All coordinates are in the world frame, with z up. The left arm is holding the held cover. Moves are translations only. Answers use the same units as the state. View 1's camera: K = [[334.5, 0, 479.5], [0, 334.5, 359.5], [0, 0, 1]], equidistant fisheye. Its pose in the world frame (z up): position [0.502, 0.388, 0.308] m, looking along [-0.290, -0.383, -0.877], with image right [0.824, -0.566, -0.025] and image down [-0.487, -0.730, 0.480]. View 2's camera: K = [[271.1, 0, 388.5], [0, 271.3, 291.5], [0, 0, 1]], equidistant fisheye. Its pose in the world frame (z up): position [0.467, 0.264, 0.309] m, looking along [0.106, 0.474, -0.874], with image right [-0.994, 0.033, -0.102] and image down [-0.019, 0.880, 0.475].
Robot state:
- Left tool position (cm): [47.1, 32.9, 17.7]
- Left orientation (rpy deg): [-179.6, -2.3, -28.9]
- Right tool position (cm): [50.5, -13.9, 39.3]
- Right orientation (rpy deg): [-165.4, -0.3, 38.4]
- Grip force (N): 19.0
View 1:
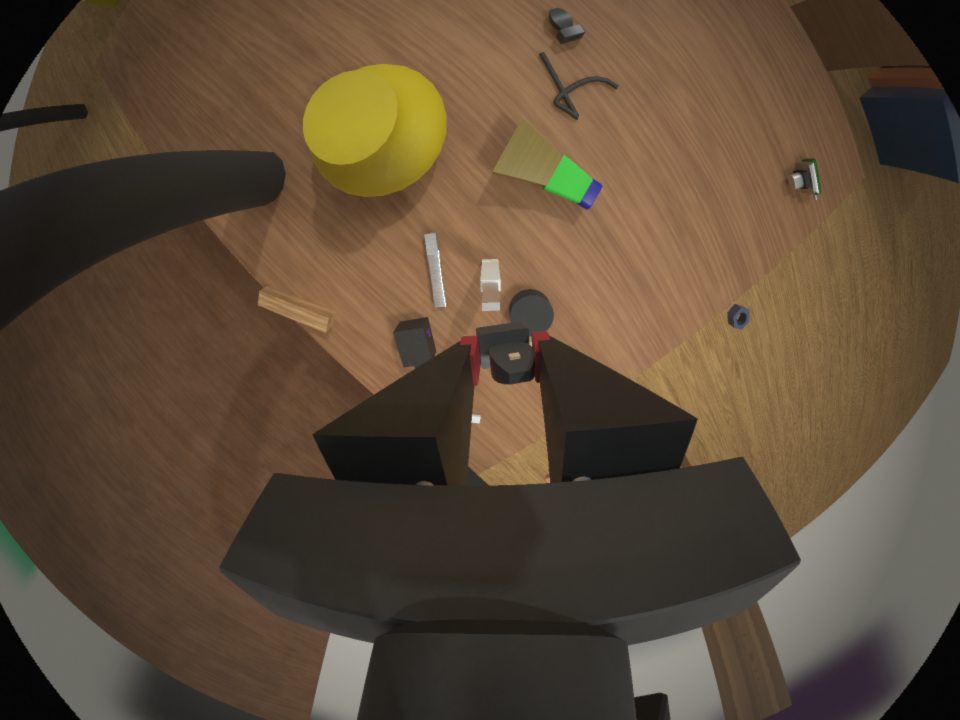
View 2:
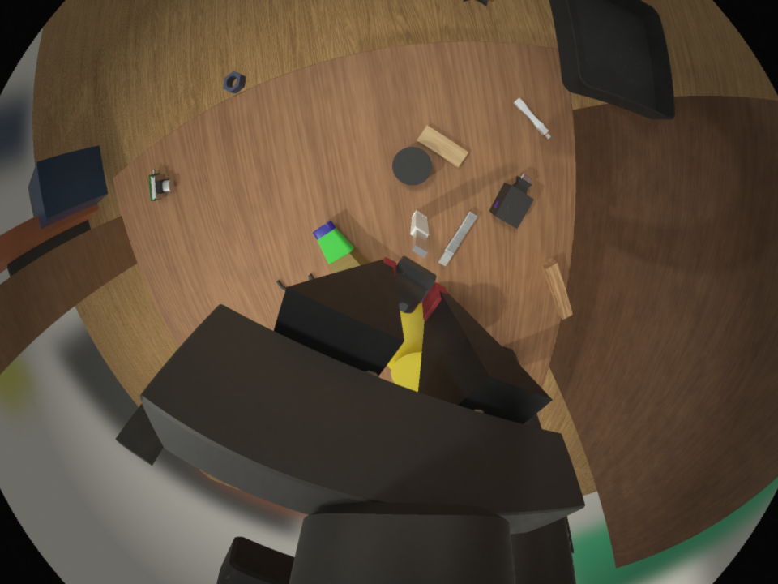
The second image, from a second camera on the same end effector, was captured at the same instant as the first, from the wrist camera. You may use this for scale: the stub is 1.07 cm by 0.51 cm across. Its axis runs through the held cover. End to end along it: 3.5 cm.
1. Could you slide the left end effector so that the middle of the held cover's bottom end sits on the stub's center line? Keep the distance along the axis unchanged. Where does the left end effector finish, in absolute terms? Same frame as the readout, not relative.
[46.7, 33.1, 17.7]
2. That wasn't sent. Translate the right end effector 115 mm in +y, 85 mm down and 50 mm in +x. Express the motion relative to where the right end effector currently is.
[5.0, 11.5, -8.5]
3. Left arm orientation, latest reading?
[-179.6, -2.3, -28.9]
